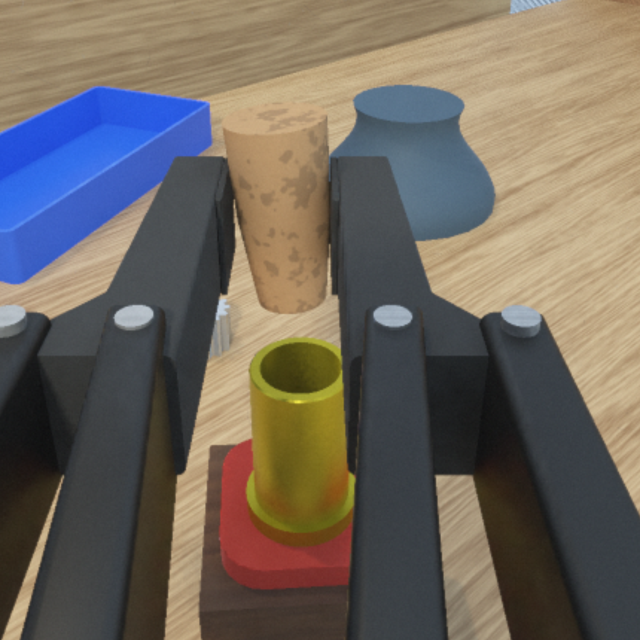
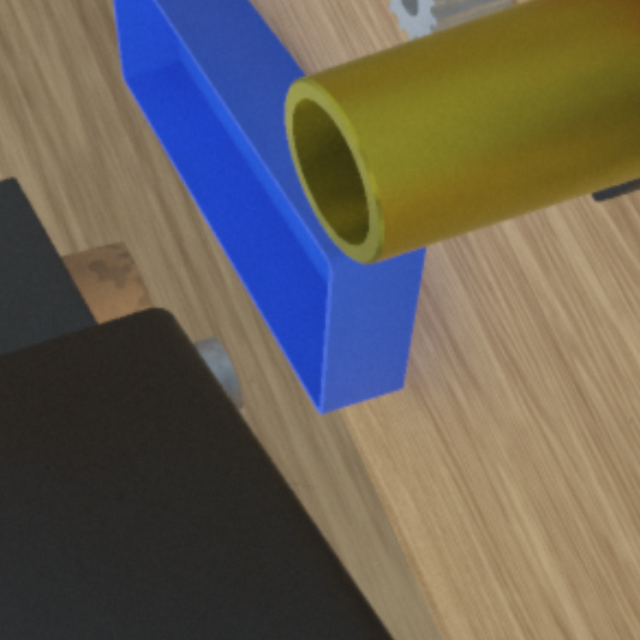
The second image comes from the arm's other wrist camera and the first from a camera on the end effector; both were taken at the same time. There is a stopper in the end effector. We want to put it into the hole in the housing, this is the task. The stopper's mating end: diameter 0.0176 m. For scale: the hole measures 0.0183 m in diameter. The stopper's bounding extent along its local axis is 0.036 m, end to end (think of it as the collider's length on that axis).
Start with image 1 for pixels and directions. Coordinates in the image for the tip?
(292, 296)

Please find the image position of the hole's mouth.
(300, 366)

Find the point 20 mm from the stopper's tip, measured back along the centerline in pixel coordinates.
(283, 202)

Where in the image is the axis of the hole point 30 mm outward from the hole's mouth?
(299, 250)

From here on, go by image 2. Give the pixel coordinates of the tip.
(145, 297)

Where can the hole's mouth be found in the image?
(328, 172)

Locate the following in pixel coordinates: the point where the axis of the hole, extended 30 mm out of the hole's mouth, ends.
(82, 253)

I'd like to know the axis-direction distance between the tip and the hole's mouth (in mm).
26.3

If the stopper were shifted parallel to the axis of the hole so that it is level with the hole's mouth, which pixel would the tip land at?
(378, 221)

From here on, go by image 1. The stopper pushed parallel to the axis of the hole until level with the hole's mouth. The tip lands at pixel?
(294, 400)

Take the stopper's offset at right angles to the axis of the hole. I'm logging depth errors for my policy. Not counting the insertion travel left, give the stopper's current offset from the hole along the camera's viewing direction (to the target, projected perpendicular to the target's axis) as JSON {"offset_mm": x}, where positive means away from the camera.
{"offset_mm": -11.2}

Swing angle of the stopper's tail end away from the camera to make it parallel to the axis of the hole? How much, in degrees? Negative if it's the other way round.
-3

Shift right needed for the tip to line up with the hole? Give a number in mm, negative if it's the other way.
1.5

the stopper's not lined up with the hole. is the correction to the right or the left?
to the right
